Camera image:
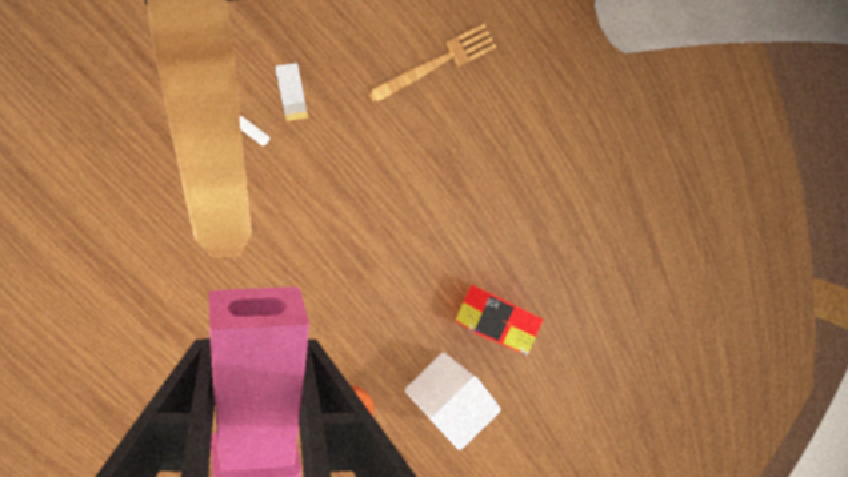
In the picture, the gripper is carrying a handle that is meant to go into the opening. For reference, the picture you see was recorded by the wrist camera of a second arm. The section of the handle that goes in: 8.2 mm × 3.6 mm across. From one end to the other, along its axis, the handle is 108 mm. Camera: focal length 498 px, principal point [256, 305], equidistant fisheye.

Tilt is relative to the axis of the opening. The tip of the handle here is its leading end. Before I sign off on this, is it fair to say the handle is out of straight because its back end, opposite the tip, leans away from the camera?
No
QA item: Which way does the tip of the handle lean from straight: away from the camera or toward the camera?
The tip leans 19° away from the camera.
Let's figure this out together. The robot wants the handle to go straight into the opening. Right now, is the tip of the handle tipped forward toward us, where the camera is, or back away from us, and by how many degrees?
Back away from us, 19 degrees.
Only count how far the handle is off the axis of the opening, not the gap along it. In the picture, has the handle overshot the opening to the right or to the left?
It has overshot to the left.
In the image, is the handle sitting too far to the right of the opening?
No
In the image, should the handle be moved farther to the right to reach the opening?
Yes
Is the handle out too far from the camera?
Yes
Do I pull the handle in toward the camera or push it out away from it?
Pull it in toward the camera, 2 mm.
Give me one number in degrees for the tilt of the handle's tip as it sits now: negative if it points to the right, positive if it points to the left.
-4°
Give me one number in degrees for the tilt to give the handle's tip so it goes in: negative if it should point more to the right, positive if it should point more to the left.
+4°
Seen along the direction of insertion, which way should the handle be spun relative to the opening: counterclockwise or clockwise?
It should be spun counterclockwise.
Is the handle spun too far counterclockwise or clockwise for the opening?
Clockwise
